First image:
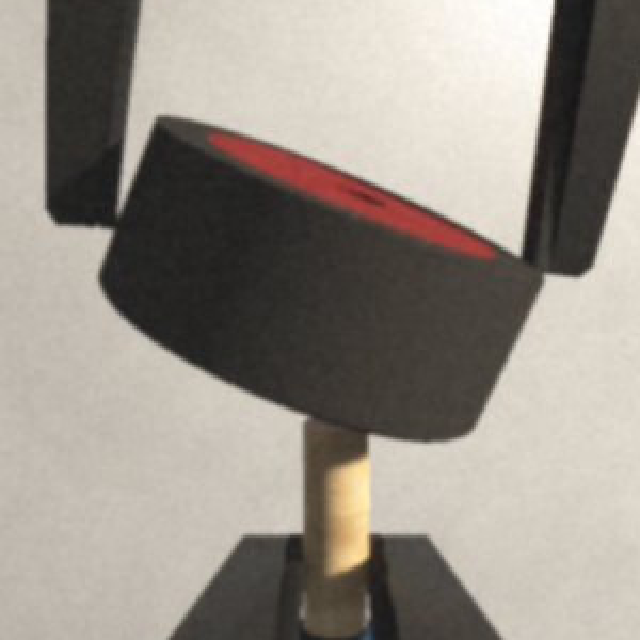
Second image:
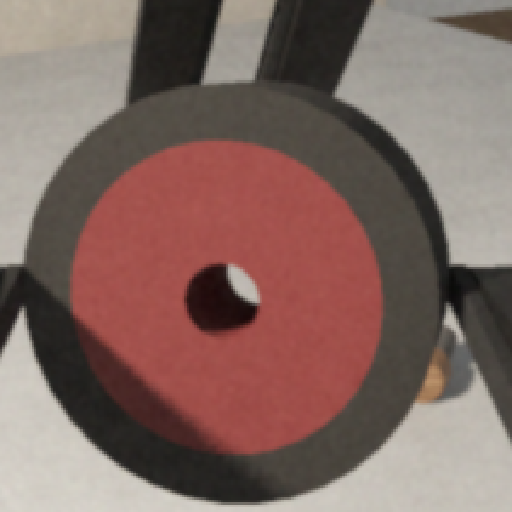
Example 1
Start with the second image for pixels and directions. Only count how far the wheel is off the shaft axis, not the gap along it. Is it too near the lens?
No

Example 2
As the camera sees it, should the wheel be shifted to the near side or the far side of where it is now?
the near side

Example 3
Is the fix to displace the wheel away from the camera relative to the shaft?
No

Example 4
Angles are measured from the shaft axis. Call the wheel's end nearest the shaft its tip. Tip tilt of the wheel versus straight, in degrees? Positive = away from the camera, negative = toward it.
+16.2°

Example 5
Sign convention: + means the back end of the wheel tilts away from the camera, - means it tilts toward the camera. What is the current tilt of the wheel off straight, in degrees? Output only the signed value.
-16.2

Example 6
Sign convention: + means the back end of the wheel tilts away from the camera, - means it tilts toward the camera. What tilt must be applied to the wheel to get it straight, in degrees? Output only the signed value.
+16.2

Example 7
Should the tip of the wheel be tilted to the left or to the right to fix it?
The tip should be tilted to the left.

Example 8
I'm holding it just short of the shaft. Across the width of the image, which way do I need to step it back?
To the left.

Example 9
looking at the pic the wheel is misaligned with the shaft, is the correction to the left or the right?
to the left
